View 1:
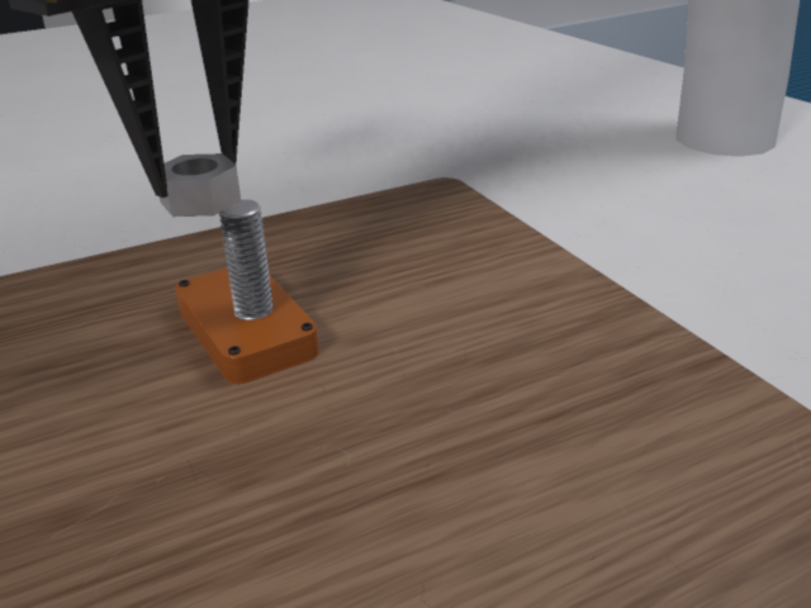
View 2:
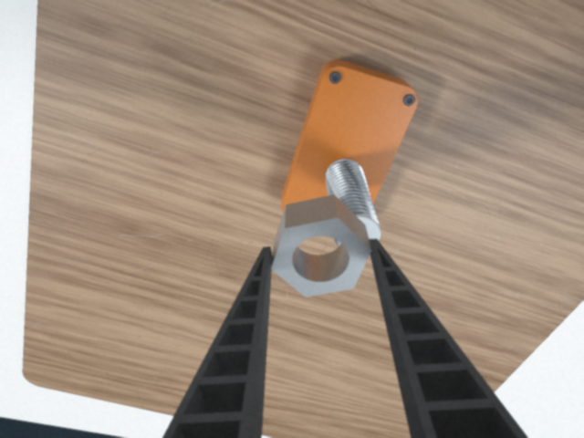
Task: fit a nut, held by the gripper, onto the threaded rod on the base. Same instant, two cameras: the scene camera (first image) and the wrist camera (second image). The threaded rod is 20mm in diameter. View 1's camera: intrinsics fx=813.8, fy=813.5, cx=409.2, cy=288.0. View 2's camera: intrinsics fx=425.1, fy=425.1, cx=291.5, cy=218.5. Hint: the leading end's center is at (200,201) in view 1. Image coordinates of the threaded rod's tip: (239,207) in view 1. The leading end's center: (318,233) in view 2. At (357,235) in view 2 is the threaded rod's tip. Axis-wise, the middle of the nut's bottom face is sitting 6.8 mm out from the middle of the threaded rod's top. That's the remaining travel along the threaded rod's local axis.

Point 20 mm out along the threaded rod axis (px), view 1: (233,167)
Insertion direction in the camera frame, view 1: [0.02, 0.86, 0.50]
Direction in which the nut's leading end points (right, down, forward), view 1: [0.02, 0.86, 0.50]
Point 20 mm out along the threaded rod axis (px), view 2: (363,265)
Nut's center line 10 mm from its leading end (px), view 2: (319,248)
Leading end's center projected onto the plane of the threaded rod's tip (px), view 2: (317,224)
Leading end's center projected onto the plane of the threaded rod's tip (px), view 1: (203,215)
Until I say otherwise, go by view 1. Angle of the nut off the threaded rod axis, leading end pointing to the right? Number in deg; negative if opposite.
0
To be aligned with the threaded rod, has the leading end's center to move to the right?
Yes
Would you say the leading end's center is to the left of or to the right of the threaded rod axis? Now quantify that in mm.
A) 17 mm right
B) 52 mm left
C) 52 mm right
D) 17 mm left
D
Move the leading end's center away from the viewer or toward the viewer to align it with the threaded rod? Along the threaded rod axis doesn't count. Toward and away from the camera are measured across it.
Away
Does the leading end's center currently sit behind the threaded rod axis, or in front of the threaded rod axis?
In front
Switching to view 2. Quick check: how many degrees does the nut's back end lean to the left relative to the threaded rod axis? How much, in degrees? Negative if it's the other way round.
0
